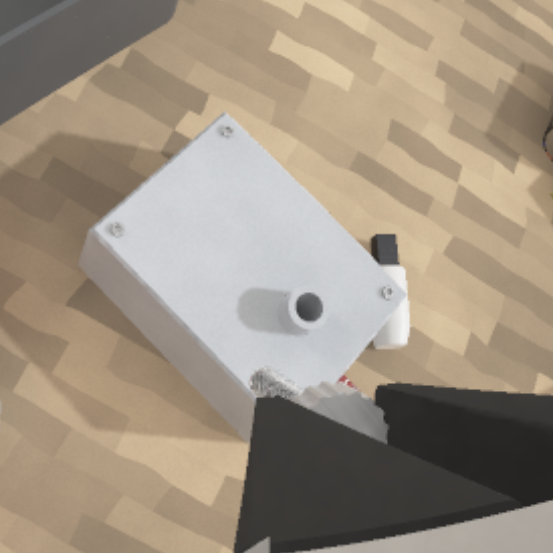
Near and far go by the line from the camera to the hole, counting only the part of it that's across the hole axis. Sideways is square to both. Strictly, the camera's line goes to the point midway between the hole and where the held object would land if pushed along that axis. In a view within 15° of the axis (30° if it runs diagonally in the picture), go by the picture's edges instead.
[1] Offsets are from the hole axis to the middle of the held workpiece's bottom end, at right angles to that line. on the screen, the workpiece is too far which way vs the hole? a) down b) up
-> a
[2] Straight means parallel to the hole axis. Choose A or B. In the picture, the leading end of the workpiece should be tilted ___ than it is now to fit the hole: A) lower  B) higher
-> A
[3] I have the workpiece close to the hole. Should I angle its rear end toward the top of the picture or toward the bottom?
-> Top
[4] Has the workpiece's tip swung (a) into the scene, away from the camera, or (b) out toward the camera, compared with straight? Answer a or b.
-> a
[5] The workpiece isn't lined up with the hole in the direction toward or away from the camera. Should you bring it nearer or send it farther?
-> Farther
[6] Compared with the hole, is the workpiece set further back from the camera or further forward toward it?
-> Further forward
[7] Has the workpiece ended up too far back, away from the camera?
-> No
